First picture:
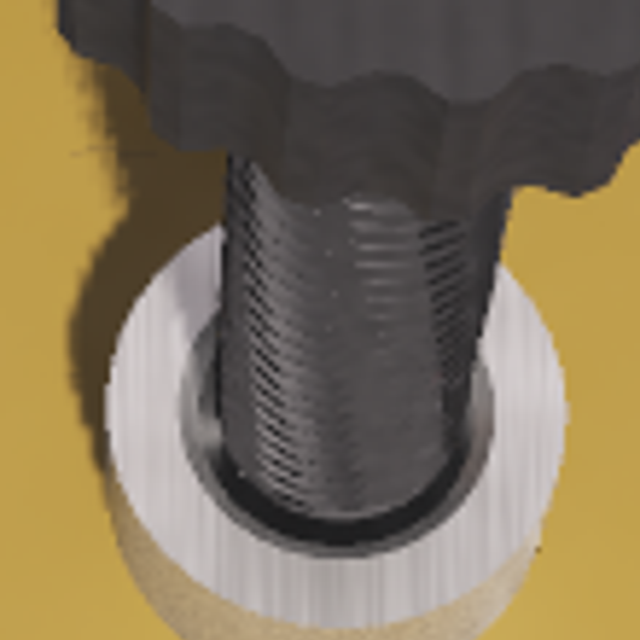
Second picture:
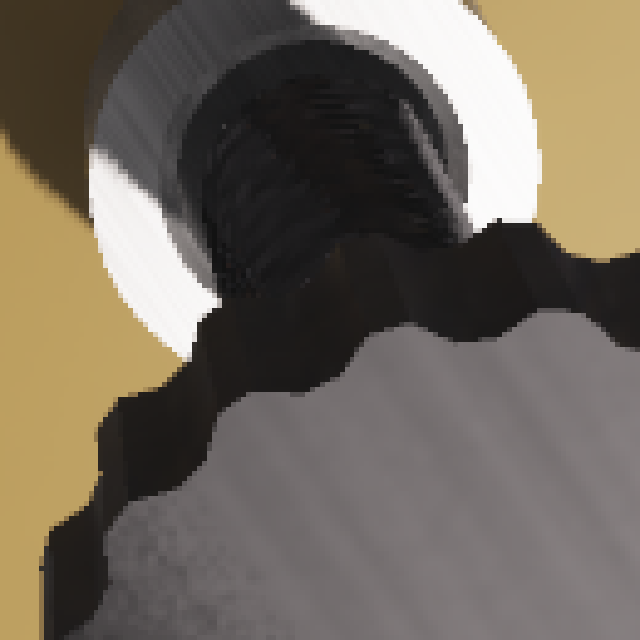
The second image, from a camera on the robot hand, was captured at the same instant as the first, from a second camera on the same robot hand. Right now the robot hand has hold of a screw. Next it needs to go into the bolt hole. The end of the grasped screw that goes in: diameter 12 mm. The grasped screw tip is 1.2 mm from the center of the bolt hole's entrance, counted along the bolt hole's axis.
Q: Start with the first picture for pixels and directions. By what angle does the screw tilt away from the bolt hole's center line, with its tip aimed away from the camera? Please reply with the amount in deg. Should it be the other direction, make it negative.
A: 0

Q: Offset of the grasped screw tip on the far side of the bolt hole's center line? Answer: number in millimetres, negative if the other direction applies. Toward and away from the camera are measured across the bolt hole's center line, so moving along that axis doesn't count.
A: -0.4

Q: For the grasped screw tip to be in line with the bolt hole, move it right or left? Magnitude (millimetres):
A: 0.1 mm left
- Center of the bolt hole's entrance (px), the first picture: (336,408)
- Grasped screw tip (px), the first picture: (338,406)
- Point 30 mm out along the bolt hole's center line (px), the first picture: (372,154)
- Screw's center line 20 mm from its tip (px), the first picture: (360,245)
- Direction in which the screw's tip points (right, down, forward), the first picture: [0.00, 0.38, 0.92]
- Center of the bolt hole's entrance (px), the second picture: (313,179)
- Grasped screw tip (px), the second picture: (320,191)
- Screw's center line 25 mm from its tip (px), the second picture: (371,348)
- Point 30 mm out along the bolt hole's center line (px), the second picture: (376,369)
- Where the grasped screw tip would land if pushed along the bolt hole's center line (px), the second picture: (318,185)
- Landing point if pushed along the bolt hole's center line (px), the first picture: (337,415)
